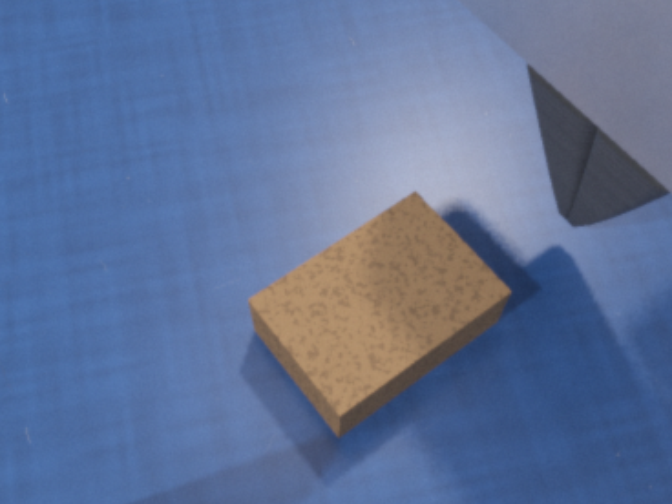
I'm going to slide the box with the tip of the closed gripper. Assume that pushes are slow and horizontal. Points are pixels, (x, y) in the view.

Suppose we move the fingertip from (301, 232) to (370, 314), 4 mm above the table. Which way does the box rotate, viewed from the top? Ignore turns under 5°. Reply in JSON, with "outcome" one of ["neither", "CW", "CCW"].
{"outcome": "neither"}
